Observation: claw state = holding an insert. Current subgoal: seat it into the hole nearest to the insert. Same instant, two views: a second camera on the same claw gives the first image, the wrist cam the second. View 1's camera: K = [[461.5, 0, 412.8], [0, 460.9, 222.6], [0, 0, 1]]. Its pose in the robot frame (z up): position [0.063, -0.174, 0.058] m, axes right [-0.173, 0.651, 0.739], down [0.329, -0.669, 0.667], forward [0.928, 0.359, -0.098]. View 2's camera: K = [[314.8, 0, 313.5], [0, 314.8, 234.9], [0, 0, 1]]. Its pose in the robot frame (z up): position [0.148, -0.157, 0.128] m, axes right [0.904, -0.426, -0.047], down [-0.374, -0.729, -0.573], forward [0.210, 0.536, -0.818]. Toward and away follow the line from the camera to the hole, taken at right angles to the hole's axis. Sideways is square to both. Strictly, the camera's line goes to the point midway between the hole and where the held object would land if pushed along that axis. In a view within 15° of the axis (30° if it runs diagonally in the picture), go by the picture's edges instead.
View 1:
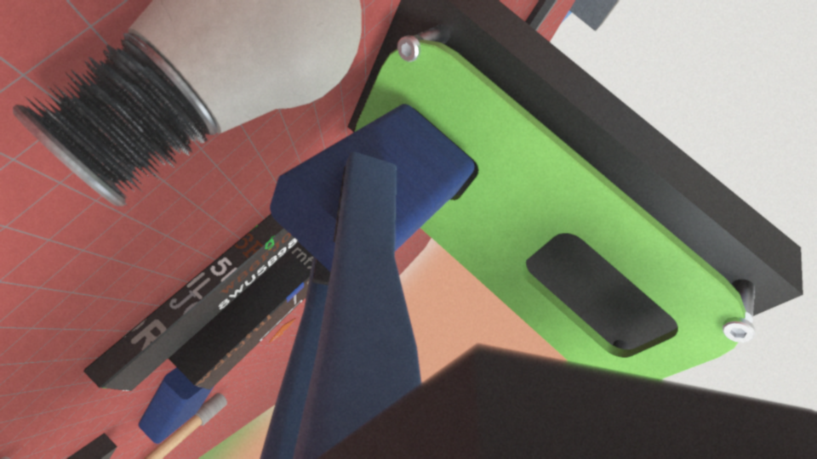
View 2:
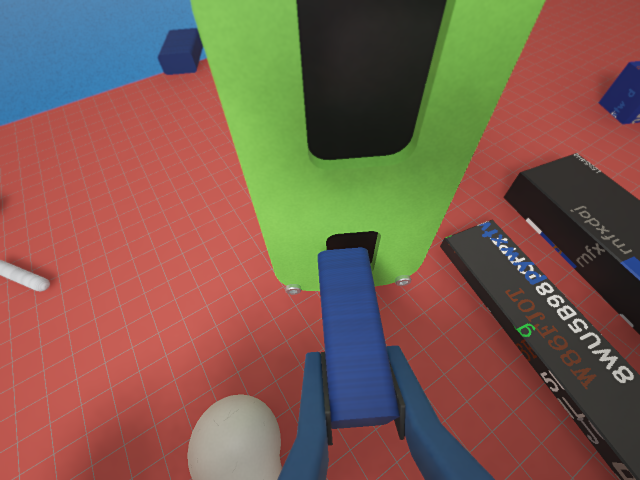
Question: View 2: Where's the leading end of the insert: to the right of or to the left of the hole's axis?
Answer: Left
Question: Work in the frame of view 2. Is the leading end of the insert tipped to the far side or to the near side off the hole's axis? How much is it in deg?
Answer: 0°
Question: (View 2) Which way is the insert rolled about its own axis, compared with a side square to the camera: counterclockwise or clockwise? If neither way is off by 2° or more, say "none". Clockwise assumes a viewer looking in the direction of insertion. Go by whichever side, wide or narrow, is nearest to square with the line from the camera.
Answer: Clockwise
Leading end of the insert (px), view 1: [427, 151]
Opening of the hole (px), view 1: [431, 155]
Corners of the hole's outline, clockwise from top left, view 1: [406, 101], [483, 168], [454, 205], [384, 143]
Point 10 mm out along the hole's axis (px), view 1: [412, 169]
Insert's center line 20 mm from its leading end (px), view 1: [384, 183]
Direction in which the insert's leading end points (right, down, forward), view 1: [0.54, -0.50, 0.67]
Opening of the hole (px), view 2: [351, 256]
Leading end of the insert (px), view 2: [341, 270]
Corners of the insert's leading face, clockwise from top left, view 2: [316, 251], [368, 246], [361, 286], [319, 289]
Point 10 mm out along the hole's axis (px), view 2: [356, 283]
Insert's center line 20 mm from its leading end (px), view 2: [349, 330]
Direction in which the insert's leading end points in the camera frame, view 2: [-0.07, -0.82, 0.58]
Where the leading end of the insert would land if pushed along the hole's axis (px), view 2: [340, 258]
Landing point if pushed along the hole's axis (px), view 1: [436, 144]
